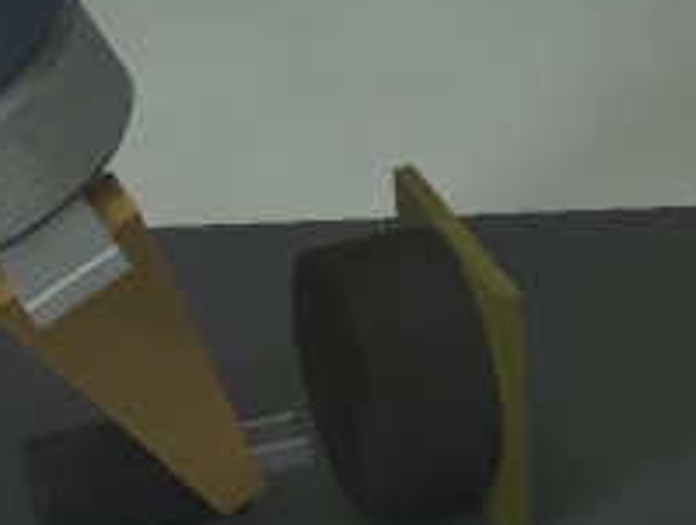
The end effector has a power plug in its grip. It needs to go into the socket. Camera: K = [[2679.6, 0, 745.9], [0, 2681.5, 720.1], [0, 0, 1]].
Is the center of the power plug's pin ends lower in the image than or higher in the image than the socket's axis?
Lower
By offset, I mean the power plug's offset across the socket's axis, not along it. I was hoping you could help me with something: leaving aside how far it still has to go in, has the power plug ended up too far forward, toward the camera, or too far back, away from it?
forward
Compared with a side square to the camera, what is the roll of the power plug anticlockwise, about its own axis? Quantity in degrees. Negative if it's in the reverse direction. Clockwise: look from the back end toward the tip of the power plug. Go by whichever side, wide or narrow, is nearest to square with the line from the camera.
-30.1
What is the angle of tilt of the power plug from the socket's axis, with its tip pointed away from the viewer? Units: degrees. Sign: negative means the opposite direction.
-1.3
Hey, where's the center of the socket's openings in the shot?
(341, 416)
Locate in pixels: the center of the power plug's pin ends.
(303, 437)
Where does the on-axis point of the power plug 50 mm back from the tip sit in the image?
(94, 485)
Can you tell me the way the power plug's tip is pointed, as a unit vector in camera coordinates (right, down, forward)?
[0.91, -0.25, 0.33]
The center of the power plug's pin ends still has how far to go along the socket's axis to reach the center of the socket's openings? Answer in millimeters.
13.7 mm
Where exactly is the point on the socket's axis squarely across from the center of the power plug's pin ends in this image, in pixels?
(287, 429)
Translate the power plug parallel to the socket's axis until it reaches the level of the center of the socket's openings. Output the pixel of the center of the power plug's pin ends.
(358, 424)
